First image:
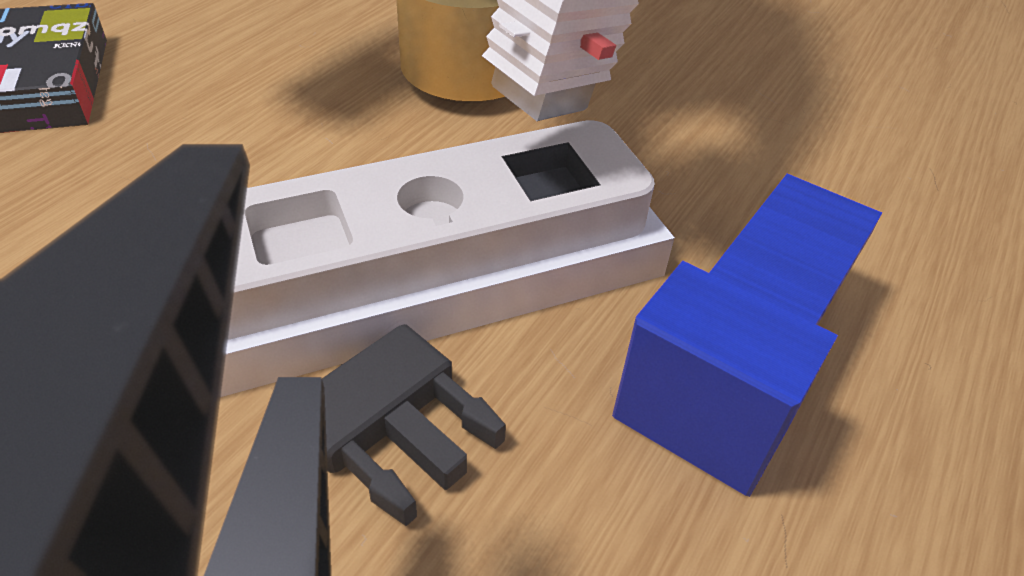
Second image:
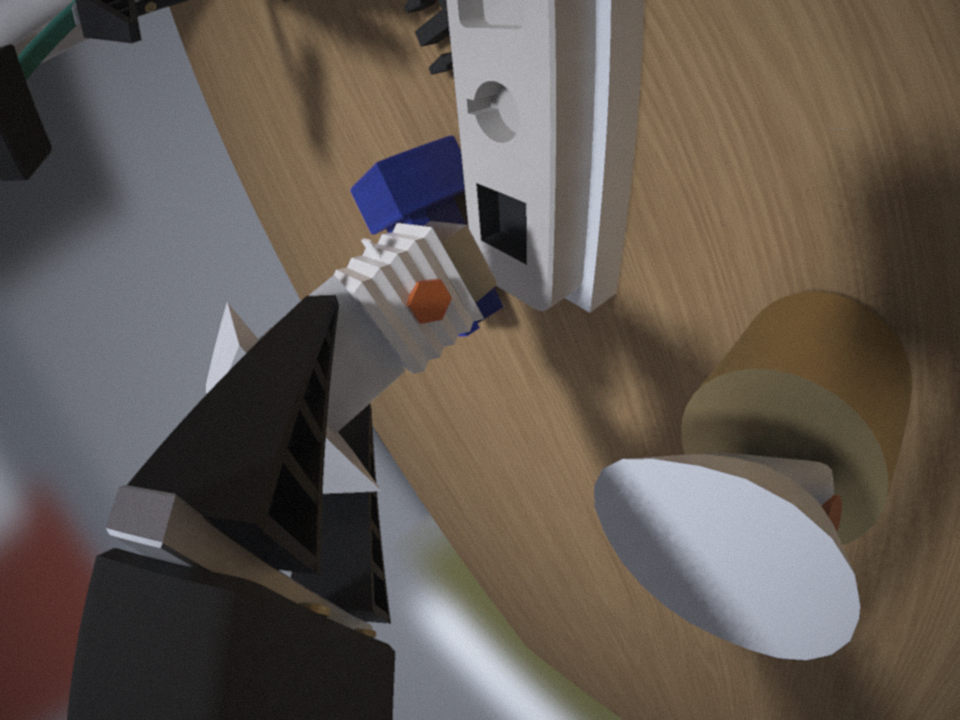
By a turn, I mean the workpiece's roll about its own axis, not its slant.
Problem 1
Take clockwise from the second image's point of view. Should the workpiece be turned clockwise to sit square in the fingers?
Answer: Yes
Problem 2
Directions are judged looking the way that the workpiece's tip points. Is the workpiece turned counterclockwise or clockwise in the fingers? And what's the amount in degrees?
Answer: Counterclockwise, 24°
